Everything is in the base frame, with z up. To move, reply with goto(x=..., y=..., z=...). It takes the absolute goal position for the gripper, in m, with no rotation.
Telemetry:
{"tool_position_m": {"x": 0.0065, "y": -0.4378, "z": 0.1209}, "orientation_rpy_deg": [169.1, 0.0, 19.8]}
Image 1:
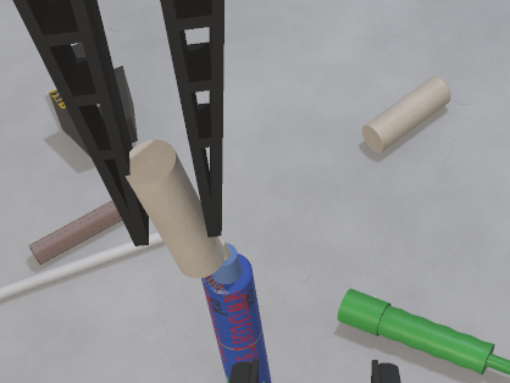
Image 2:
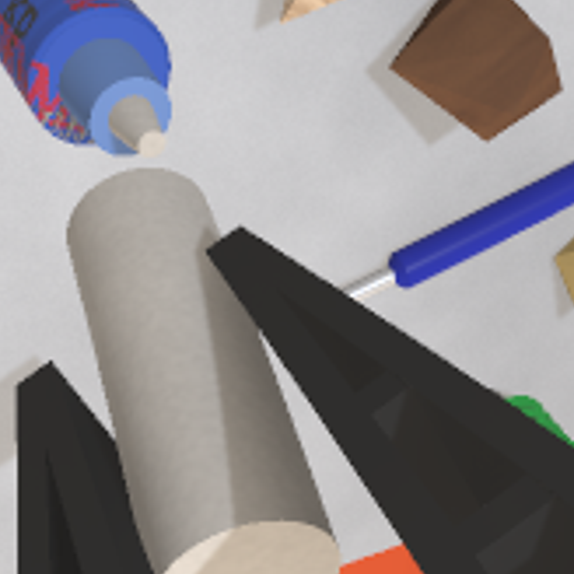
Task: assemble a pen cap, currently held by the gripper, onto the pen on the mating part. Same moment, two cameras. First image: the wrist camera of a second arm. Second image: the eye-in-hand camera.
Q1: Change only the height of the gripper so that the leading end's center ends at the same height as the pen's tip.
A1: goto(x=0.0065, y=-0.4378, z=0.1198)
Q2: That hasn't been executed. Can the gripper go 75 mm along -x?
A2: goto(x=-0.0685, y=-0.4378, z=0.1209)
